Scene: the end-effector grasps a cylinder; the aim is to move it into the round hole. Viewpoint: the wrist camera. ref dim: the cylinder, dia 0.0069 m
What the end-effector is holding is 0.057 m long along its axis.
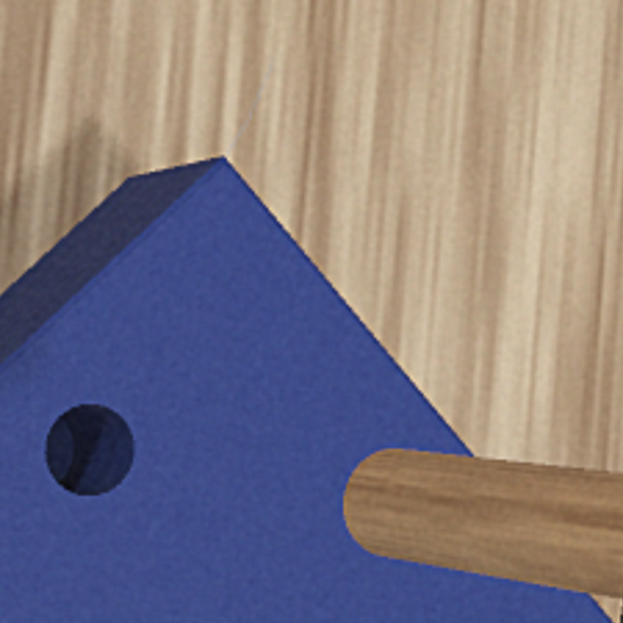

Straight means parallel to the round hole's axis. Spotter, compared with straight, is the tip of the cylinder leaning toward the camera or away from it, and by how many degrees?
Toward the camera, 2°

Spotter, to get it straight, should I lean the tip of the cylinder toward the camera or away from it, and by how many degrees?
Away from the camera, 2°

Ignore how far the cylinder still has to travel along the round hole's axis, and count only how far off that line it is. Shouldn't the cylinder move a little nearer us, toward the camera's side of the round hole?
Yes

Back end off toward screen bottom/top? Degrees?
Toward screen bottom, 3°

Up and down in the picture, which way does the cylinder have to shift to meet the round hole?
Up

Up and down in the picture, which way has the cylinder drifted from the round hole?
Down

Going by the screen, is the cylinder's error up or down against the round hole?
The error is down on the screen.
